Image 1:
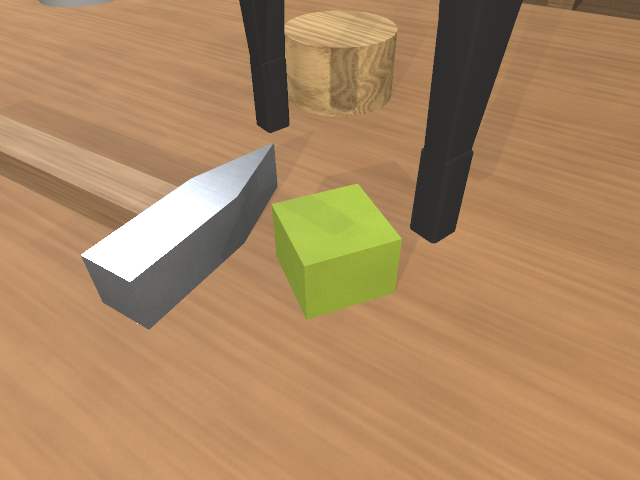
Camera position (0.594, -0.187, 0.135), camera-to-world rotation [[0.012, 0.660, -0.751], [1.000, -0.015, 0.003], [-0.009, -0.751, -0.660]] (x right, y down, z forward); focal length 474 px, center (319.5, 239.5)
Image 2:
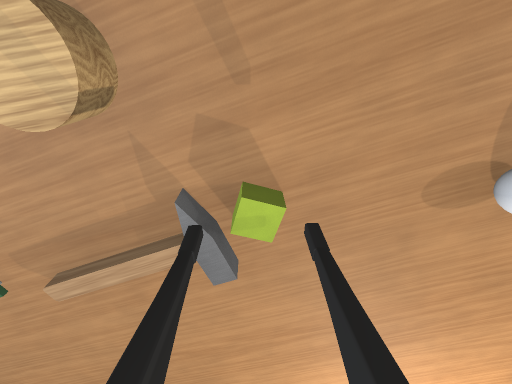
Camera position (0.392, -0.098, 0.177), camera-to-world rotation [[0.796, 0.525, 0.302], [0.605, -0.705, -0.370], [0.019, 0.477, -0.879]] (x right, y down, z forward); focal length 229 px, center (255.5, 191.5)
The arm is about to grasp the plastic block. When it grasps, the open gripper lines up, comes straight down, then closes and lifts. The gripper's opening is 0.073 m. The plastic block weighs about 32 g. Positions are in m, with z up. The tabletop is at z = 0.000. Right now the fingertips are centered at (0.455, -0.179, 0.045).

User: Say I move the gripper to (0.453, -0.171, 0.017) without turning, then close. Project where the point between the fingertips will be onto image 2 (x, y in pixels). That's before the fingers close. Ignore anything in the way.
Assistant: (257, 200)

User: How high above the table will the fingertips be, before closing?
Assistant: 0.017 m

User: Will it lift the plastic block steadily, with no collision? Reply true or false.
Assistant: true

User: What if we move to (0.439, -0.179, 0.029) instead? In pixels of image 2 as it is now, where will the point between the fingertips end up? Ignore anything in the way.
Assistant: (236, 206)

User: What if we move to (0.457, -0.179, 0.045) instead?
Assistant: (256, 231)

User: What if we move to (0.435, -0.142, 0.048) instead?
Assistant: (262, 178)

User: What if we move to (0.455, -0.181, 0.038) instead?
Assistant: (251, 225)

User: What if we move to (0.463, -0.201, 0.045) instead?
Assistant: (245, 253)

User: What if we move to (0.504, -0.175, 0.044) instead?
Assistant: (307, 255)
